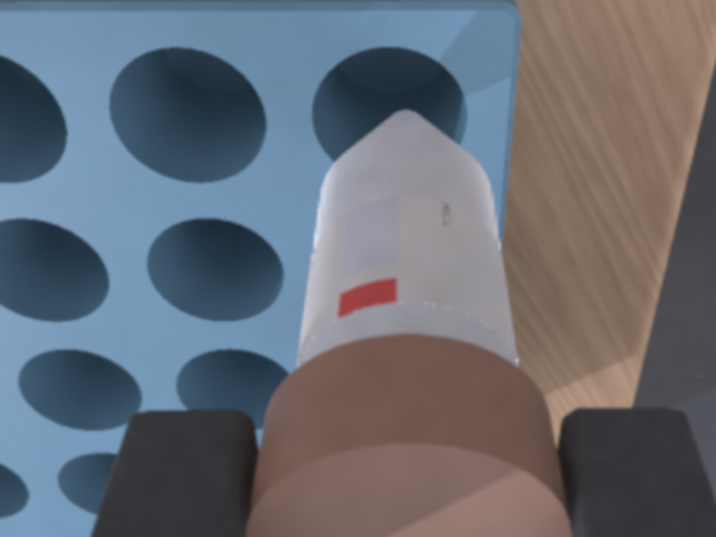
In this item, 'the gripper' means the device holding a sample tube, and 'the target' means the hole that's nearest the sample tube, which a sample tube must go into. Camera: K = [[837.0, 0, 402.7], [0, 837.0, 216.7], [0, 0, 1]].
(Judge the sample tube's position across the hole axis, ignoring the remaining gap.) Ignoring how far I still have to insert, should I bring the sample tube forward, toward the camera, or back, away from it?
I should bring it back.
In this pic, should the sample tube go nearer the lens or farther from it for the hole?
Farther
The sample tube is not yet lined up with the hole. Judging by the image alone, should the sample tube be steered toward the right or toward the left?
Toward the left
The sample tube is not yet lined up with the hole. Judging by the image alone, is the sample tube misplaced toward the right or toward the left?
Toward the right
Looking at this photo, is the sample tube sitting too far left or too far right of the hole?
It's sitting too far right.
